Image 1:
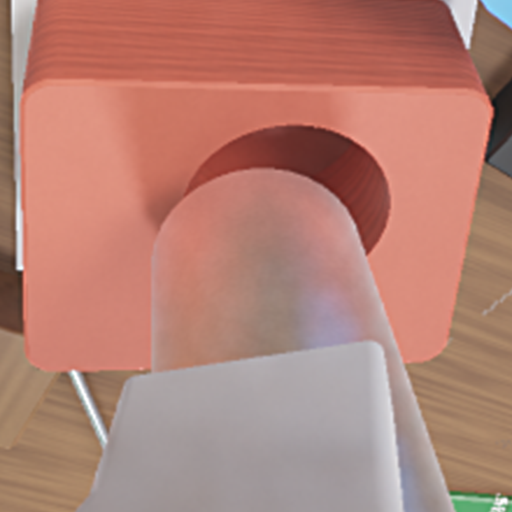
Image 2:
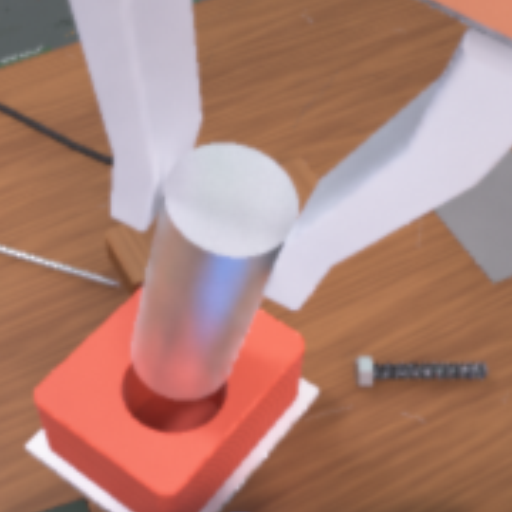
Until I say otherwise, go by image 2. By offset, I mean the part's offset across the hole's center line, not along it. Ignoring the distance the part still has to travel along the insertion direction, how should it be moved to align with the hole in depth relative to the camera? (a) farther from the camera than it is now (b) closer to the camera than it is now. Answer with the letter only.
b
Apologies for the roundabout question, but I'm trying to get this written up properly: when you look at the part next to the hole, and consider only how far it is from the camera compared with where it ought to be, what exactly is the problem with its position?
It's too far from the camera
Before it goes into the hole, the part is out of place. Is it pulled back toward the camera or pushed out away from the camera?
Pushed out
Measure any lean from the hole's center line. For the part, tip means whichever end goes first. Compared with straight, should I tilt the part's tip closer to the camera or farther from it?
Closer to the camera.
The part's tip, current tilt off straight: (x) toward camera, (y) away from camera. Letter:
y
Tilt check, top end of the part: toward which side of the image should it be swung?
Left
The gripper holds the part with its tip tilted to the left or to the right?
The tip is tilted to the left.
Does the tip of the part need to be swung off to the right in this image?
Yes.
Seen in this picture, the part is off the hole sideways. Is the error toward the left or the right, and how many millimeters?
Toward the right, 3 mm
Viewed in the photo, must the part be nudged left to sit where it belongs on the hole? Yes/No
Yes
